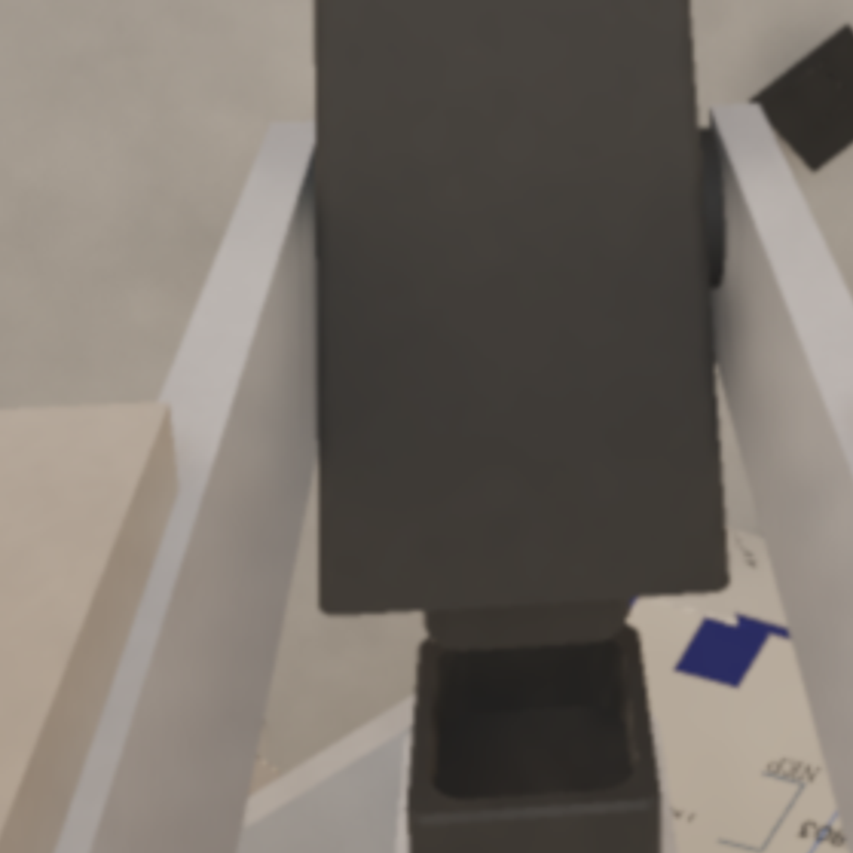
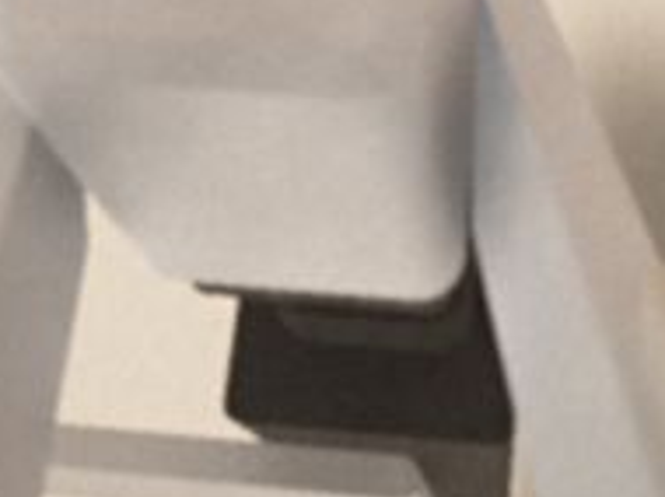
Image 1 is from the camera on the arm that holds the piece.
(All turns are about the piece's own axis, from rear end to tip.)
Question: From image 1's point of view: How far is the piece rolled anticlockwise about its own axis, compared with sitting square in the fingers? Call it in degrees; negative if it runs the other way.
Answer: 0
